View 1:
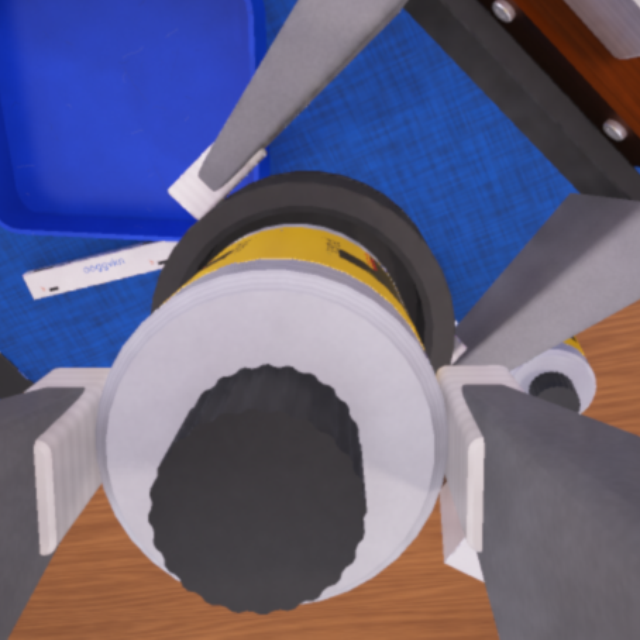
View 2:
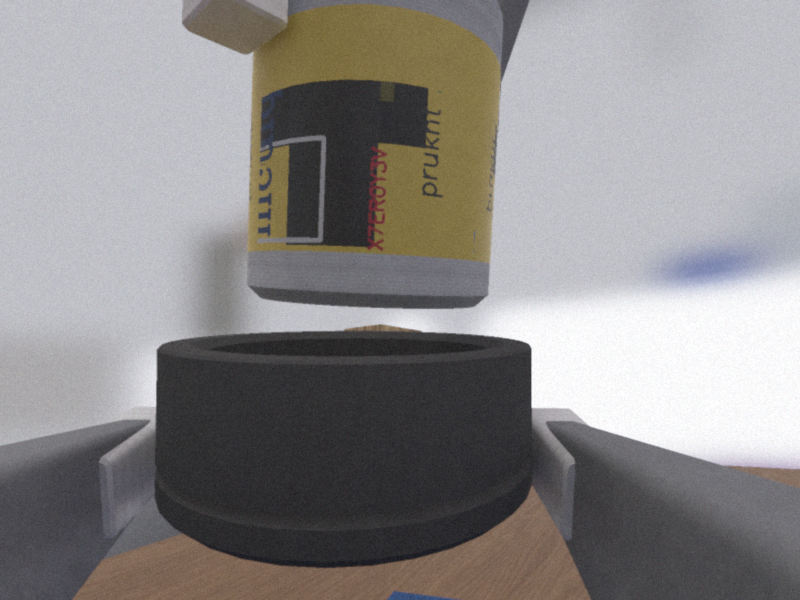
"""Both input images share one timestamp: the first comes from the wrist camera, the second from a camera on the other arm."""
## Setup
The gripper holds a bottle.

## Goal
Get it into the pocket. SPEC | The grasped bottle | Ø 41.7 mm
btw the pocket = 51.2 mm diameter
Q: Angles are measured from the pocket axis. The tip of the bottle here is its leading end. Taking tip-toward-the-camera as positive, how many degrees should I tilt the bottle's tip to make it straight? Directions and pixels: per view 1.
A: 5 degrees
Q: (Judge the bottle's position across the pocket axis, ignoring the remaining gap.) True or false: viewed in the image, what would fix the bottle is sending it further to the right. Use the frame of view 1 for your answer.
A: True
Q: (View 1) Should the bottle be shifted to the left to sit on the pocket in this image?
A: No
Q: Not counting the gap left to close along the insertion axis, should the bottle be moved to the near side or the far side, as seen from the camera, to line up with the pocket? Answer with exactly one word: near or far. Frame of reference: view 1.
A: far
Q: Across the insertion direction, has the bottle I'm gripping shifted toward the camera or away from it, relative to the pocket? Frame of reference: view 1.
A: It has shifted toward the camera.
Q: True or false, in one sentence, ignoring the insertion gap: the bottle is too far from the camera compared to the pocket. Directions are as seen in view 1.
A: False, it is not too far from the camera.
